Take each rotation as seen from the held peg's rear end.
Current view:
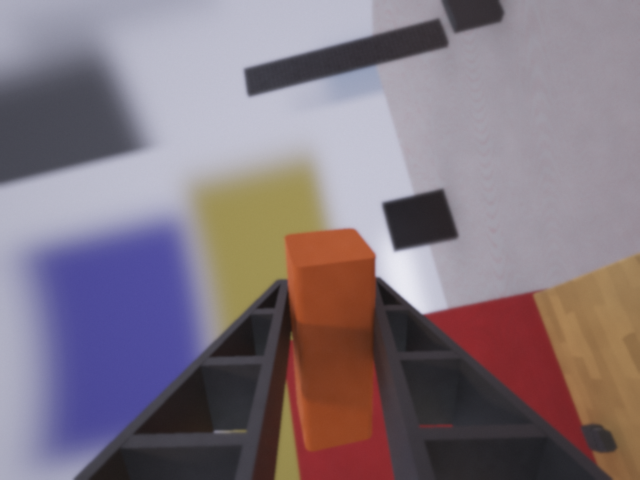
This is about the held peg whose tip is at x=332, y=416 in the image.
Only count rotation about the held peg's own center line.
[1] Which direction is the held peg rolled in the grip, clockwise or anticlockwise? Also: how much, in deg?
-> 12° anticlockwise
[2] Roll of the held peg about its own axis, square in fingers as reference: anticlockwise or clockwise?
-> Anticlockwise
